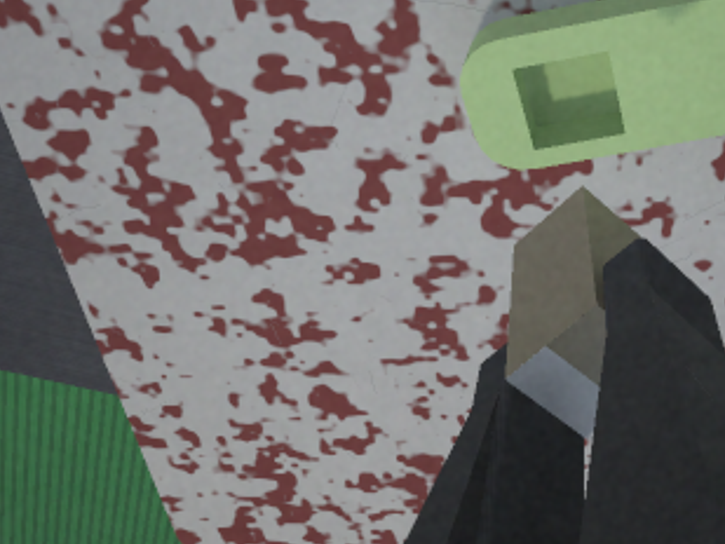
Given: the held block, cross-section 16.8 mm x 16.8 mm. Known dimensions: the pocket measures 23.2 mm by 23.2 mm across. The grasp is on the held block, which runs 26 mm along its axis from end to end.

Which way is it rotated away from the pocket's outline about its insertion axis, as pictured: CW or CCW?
CCW
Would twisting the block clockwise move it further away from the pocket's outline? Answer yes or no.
No
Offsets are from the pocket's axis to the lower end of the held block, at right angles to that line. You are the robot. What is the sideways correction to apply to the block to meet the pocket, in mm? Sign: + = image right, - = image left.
-1.6 mm
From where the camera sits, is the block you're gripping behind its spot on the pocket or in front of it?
Behind
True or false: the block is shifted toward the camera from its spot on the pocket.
False
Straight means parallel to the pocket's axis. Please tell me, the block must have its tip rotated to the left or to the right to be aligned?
To the right.
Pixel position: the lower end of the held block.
(581, 243)
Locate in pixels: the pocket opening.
(570, 102)
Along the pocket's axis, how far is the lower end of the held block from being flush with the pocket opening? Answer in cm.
4.14 cm
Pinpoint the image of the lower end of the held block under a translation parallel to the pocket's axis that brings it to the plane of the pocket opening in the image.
(577, 116)
